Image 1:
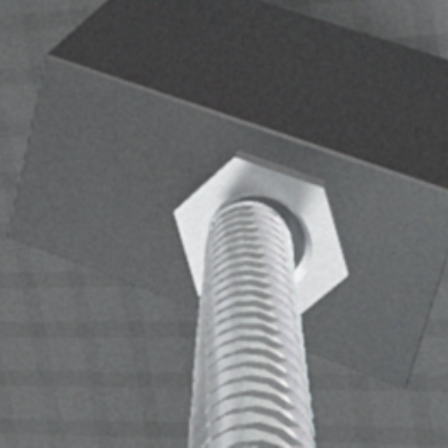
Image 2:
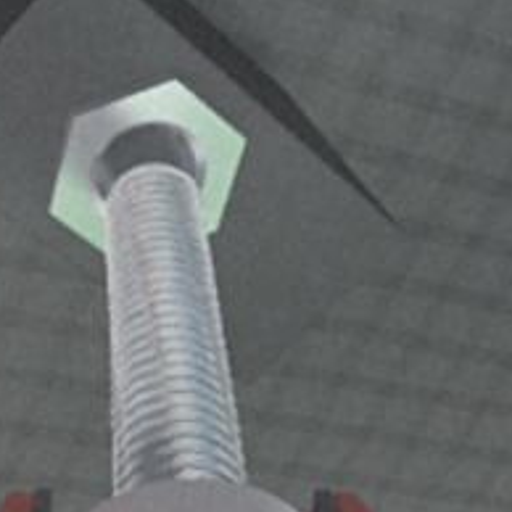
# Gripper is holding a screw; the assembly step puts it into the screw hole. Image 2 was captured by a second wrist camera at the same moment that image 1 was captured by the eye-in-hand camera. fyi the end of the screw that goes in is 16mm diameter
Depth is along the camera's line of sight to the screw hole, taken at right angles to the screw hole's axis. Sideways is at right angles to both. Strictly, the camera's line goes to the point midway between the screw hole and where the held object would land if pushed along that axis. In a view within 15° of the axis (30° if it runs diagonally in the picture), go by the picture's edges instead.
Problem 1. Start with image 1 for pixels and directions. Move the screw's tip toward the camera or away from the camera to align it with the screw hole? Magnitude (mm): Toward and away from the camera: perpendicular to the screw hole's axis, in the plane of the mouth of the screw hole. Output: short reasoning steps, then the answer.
Image 1: tip at (248, 241), screw hole at (259, 242)
Image 2: tip at (153, 204), screw hole at (148, 176)
Let g be the gap along the axis, d the offset away from image 1's camera, and s the offset to the right in image 1
s ≈ -2.1 mm
In image 1 it looks 0.5 mm out along the axis: 0.56 g + 0.83 d + 0.01 s = 0.5
In image 2 it looks 4.5 mm out along the axis: 0.53 g - 0.26 d - 0.81 s = 4.5
Solving: g = 4.2 mm, d = -2.2 mm
=> away, 2.2 mm
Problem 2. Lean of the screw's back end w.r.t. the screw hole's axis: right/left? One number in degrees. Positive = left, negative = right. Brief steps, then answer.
Tip at (248, 241)
30 mm back along its center line: (249, 342)
If it were straight, that would be at (211, 359)
The difference has a component of 32.1 px right
At about 6.84 px/mm, that's 32.1 / 6.84 = 4.7 mm
Its back end leans asin(4.7 / 30) = 9° that way, so its tip points left
=> -9
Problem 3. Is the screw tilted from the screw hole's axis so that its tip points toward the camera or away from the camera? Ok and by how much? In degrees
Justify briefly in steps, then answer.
Tip at (248, 241)
30 mm back along its center line: (249, 342)
If it were straight, that would be at (211, 359)
The difference has a component of 27.2 px toward the camera
At about 5.96 px/mm, that's 27.2 / 5.96 = 4.6 mm
Its back end leans asin(4.6 / 30) = 9° that way, so its tip points away from the camera
=> away, 9°
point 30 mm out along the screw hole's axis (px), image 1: (226, 356)
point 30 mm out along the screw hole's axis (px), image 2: (201, 272)
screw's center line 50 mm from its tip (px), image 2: (171, 393)
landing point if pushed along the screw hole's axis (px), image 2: (147, 192)
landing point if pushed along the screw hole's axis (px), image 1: (252, 228)
